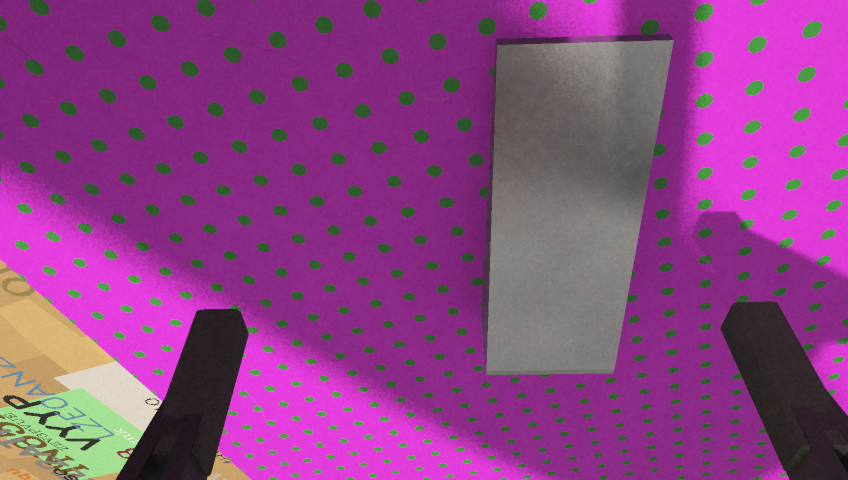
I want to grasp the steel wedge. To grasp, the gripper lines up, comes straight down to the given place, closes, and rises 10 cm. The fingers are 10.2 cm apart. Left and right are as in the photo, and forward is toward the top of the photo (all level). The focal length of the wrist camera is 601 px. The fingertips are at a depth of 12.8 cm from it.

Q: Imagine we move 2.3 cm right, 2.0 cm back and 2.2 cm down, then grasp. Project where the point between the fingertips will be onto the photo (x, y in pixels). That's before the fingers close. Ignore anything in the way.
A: [560, 302]

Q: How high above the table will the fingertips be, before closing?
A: 2.1 cm

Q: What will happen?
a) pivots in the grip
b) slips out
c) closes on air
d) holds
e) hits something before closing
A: c
